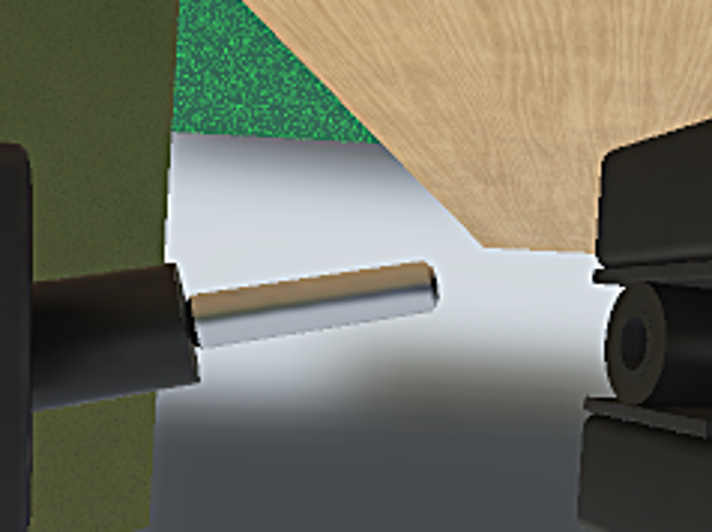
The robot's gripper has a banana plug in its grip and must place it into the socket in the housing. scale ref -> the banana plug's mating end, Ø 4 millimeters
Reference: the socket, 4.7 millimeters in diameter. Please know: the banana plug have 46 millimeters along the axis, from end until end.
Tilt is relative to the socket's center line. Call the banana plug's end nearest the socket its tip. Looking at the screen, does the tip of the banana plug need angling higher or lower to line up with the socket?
Lower

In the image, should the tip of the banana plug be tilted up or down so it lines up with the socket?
down

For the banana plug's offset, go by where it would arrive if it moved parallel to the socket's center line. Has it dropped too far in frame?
No

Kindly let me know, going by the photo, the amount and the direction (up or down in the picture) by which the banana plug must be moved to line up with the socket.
Down, 3 mm

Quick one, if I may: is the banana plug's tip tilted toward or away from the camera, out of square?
Toward

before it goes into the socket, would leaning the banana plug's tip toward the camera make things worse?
yes
